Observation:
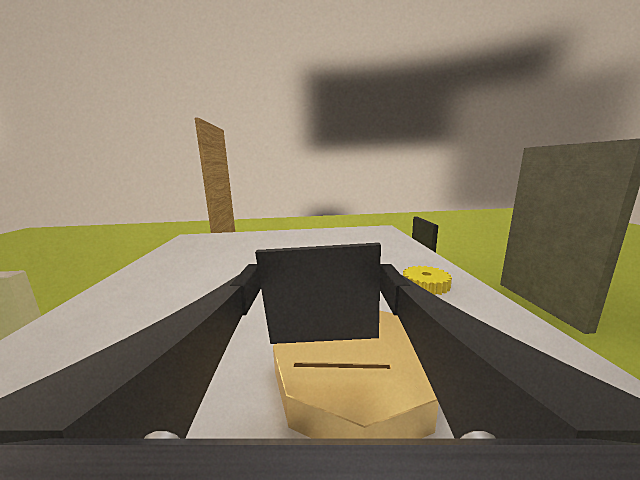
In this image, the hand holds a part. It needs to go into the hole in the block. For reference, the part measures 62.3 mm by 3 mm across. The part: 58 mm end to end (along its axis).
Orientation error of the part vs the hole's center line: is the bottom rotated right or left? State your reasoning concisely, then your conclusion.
Bottom at x=324, y=339
50 mm back along its center line: x=318, y=261
If it were straight, that would be at x=322, y=258
The difference has a component of 3.3 px left
At about 1.93 px/mm, that's 3.3 / 1.93 = 1.7 mm
Its upper end leans asin(1.7 / 50) = 2° that way, so its bottom points right
=> Right
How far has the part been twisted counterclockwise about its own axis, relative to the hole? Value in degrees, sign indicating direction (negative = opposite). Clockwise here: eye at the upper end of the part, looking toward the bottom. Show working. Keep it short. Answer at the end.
Across its bottom, its midline runs from x=270, y=342 to x=378, y=336
Matched to the hole, that would run from x=271, y=340 to x=378, y=338
So it's rolled about 3° counterclockwise
=> 3
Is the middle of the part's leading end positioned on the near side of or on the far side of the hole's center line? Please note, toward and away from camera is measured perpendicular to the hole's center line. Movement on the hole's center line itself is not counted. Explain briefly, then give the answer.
Bottom at x=324, y=339, hole at x=341, y=365
Gap along the axis ≈ 29.1 mm
Pushed straight in, it lands at x=325, y=380
Its miss has a component of 15.5 px to the near side
Scale that way ≈ 1.2 px/mm
Offset = 15.5 / 1.2 = 12.9 mm
=> Near side
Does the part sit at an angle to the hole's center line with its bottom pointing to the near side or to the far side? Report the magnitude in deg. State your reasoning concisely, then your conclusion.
If it were straight, the part would be seen about 53° from end-on
It's seen about 48° from end-on
Its upper end leans 53 - 48 = 5° to the near side, so its bottom points to the far side
=> Far side, 5°
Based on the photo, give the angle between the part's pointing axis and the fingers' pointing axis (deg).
81°
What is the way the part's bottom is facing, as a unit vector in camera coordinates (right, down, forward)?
[0.06, 0.93, 0.36]
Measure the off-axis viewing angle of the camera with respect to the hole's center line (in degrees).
49°
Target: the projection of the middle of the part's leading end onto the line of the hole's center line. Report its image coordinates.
x=341, y=326
